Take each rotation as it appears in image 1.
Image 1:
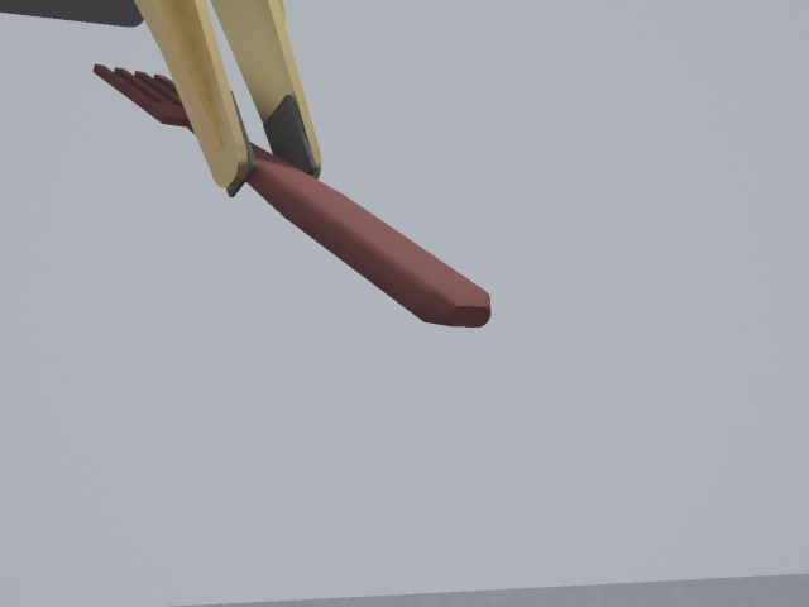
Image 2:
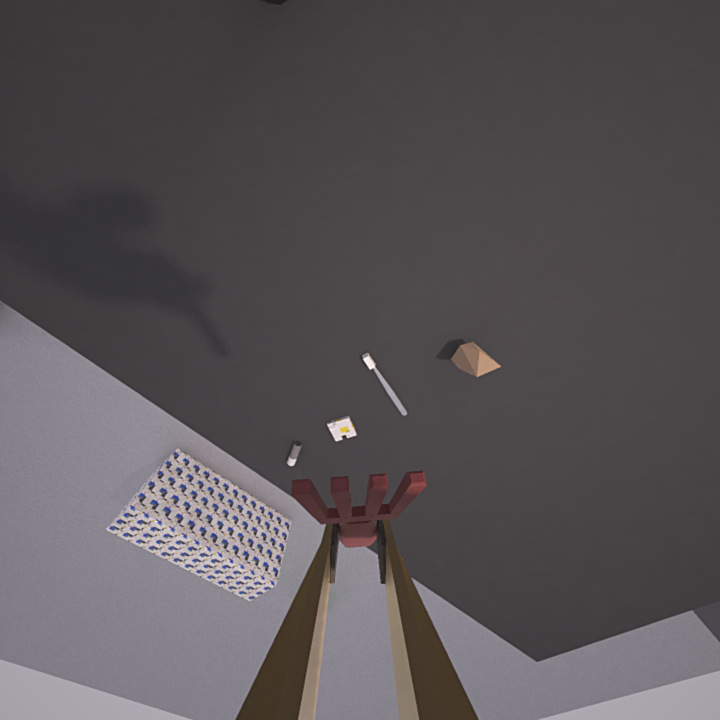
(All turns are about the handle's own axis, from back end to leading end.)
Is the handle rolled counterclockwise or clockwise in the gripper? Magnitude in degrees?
5° clockwise
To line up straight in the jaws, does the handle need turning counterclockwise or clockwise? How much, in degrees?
5° counterclockwise
